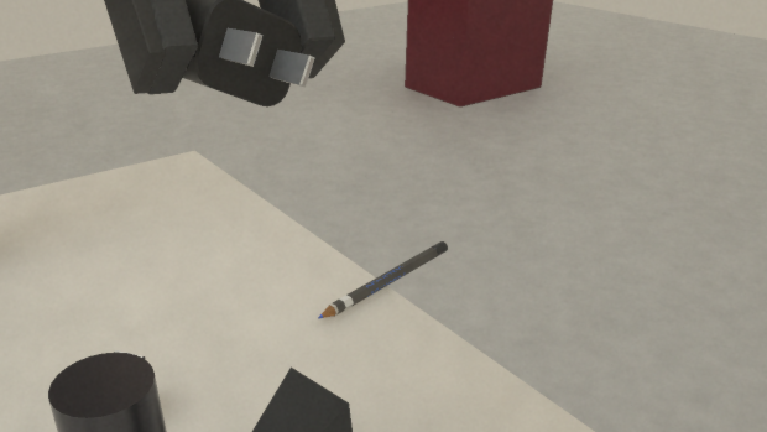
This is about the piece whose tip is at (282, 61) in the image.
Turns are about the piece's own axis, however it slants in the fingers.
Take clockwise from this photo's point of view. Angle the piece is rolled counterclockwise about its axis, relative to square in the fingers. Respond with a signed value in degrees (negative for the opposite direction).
-22.9
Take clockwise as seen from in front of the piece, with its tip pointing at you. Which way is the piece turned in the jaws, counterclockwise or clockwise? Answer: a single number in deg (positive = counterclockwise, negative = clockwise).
-22.9
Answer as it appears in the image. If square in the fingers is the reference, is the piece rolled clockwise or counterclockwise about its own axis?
Clockwise
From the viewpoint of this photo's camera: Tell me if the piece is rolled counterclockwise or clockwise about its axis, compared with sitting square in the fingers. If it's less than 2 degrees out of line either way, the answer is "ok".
Clockwise
